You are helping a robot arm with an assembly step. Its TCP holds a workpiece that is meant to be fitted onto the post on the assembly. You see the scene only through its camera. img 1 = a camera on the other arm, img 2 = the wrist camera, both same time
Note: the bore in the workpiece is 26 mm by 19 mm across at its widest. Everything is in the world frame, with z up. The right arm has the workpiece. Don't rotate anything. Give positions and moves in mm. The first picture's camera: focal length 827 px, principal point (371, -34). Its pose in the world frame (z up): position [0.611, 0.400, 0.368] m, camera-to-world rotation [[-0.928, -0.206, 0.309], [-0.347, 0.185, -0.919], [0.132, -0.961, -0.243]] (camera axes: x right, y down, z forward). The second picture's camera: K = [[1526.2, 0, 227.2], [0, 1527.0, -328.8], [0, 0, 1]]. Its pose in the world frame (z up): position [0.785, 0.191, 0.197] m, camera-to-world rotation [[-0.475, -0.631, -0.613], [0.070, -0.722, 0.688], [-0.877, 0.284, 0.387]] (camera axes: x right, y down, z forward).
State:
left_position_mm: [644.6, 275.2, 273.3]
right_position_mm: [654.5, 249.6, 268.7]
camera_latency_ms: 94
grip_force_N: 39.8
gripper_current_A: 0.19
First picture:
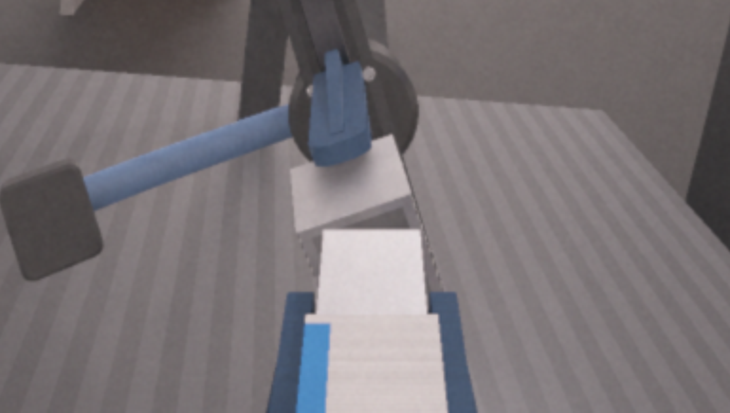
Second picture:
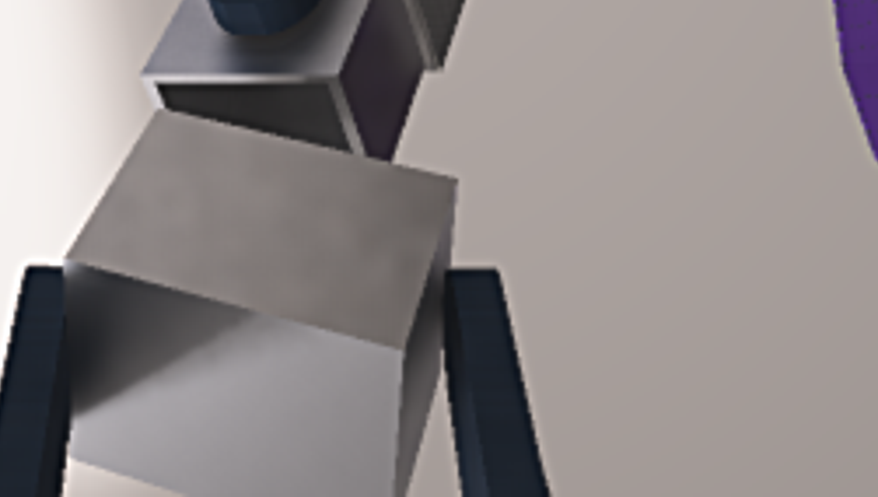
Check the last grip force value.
39.8 N
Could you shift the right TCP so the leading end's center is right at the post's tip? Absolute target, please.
[651.2, 263.7, 276.1]
